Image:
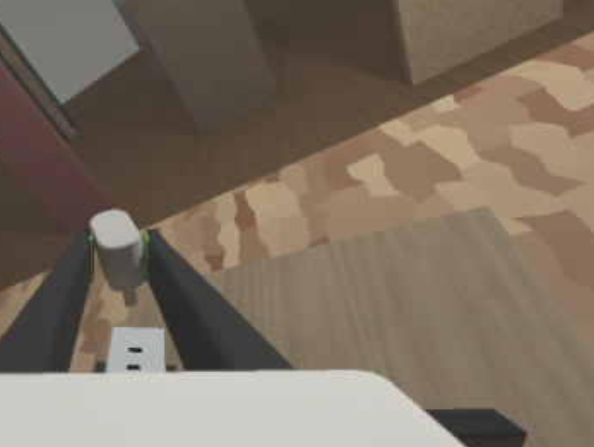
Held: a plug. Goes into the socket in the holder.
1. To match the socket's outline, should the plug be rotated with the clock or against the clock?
with
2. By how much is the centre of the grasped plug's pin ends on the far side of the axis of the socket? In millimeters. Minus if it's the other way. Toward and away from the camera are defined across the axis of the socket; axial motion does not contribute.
-4.8
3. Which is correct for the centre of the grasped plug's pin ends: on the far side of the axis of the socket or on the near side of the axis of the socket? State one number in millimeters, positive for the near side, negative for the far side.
4.8
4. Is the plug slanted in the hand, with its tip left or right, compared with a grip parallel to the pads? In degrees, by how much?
Right, 10°
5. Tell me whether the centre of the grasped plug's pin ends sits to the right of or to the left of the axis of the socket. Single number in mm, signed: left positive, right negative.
0.6
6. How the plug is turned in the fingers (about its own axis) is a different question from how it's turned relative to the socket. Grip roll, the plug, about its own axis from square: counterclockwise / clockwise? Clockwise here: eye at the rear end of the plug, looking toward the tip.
Counterclockwise
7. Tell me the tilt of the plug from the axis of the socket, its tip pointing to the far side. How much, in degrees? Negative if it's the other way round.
0
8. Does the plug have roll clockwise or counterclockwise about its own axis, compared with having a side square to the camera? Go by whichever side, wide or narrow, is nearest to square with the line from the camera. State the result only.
Counterclockwise
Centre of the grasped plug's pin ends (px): (128, 297)
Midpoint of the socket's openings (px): (134, 358)
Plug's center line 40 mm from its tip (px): (114, 233)
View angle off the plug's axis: 47°
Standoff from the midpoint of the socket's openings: 56.6 mm
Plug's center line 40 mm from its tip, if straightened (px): (122, 232)
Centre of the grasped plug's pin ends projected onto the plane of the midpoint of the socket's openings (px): (134, 365)
